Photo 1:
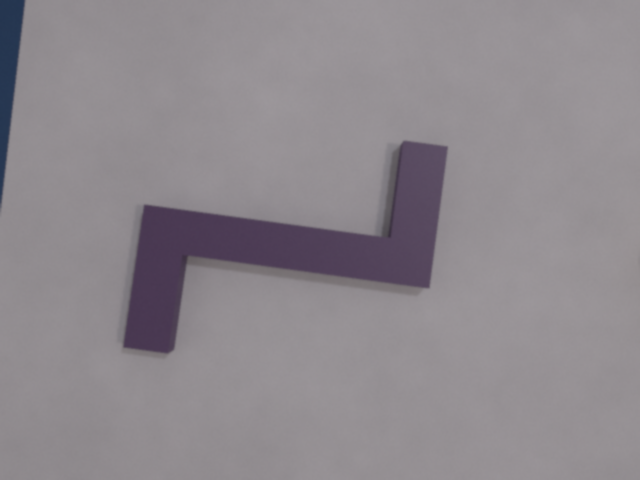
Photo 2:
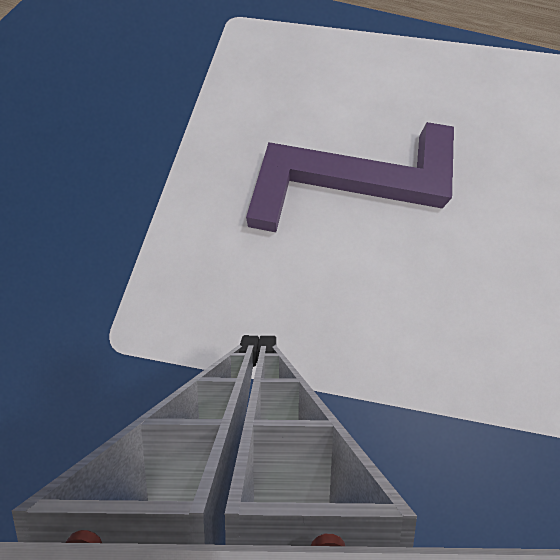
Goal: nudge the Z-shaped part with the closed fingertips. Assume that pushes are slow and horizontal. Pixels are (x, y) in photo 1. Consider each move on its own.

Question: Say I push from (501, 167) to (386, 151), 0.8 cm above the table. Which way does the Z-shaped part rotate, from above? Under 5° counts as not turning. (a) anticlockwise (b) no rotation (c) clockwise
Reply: a

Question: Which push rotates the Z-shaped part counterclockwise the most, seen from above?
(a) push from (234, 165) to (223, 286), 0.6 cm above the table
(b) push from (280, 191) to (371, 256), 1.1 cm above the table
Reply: (a)

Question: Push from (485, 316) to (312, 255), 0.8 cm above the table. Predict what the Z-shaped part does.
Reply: It slides, and turns counterclockwise by about 10° (seen from above).

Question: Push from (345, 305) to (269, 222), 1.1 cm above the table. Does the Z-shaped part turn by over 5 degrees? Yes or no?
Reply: Yes

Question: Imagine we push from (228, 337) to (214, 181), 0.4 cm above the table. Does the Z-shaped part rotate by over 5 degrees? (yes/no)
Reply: yes

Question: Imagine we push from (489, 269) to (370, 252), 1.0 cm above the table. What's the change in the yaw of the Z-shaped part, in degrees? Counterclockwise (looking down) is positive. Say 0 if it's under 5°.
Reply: 0

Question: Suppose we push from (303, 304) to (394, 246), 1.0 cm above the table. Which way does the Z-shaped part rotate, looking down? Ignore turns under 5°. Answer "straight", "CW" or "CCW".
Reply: CCW

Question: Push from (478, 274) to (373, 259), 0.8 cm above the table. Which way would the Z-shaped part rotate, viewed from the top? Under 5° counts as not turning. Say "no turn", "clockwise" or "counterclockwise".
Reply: no turn

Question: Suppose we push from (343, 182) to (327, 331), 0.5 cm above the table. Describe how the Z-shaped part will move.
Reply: It slides, and turns clockwise by about 35° (seen from above).

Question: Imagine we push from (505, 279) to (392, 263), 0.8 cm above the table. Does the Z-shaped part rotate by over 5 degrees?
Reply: No.
